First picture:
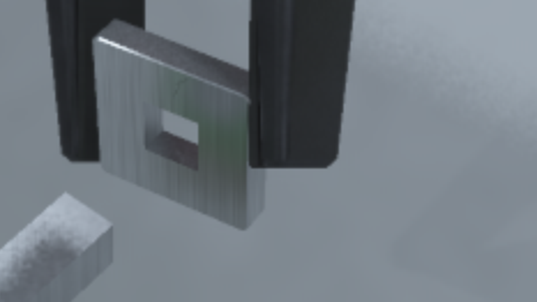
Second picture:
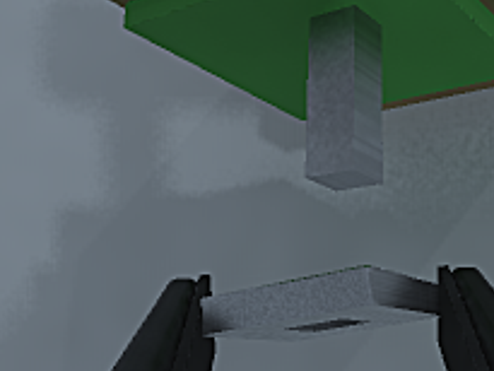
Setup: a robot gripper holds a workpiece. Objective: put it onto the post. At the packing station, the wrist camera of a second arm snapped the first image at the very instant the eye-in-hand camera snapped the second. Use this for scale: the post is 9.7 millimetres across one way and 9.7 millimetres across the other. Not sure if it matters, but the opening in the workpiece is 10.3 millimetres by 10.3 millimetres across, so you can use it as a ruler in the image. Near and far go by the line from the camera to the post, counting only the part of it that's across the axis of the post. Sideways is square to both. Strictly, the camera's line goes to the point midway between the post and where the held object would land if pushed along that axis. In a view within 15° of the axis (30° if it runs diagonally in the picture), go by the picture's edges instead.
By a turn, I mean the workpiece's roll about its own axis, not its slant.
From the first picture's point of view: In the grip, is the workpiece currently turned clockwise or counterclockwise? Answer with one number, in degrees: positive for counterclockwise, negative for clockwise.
-27

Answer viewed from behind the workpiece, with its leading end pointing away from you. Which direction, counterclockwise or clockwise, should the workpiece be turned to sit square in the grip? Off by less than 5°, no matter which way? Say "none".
Clockwise

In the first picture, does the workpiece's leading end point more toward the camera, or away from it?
Toward
